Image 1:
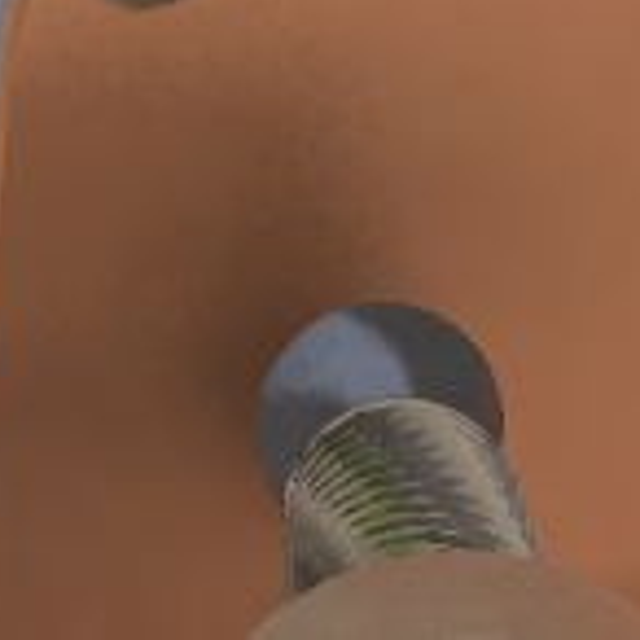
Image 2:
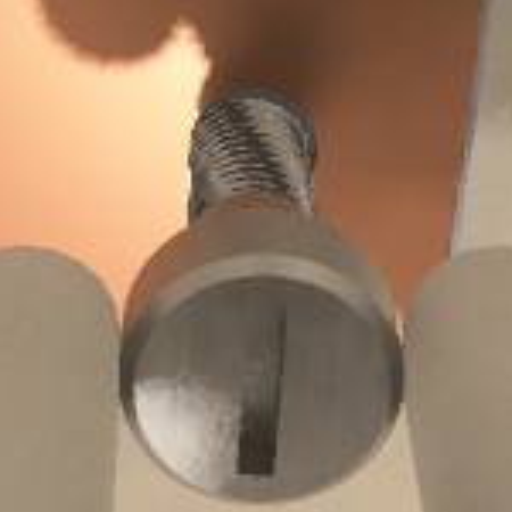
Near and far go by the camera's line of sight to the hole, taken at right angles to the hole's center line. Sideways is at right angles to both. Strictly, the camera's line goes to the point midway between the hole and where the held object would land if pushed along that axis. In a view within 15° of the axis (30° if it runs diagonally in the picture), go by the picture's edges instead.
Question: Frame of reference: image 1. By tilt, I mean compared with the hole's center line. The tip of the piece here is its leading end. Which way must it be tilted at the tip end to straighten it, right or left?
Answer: left
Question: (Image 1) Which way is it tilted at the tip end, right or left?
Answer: right
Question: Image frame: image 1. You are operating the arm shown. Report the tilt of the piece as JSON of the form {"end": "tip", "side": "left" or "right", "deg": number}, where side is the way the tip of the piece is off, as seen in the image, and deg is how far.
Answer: {"end": "tip", "side": "right", "deg": 6}
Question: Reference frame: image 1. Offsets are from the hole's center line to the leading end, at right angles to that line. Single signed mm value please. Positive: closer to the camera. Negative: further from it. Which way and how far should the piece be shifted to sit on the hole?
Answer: 1.8
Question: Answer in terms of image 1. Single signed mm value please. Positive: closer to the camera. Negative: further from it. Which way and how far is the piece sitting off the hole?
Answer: -1.8
